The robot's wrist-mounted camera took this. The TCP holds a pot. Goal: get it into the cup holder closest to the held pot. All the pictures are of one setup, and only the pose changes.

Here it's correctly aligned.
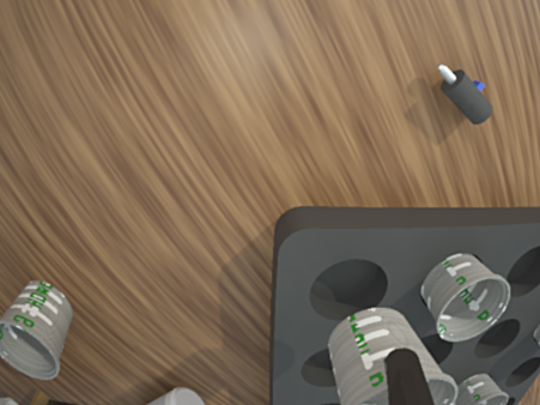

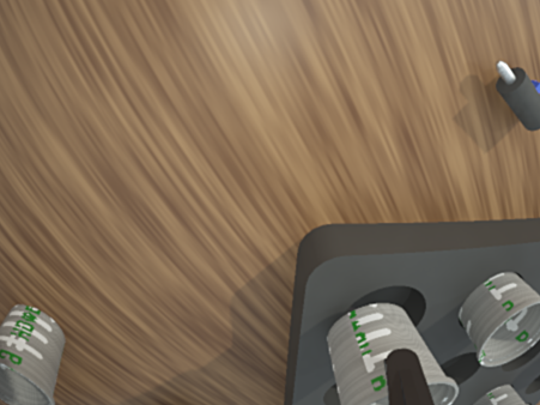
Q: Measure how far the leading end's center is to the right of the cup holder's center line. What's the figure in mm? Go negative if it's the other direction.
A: -7.1
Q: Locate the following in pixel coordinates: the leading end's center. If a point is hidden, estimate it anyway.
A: (368, 331)
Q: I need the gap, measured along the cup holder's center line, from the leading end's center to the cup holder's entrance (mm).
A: 3.9 mm
